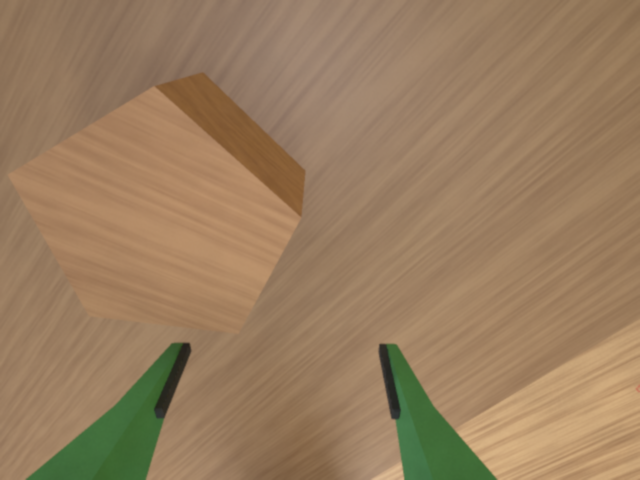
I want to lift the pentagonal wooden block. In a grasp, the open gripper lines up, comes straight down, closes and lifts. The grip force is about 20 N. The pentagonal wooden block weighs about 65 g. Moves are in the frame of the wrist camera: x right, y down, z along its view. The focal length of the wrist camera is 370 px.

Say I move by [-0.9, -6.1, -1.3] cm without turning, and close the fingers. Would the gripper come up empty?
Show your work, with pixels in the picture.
Open fingertips: [144, 156] and [354, 158]
Their height above the table: 0.8 cm
Way in: a finger hits the pentagonal wooden block at [88, 196].
Answer: Yes

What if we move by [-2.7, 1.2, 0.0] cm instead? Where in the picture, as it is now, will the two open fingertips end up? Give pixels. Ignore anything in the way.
[110, 383] and [297, 384]
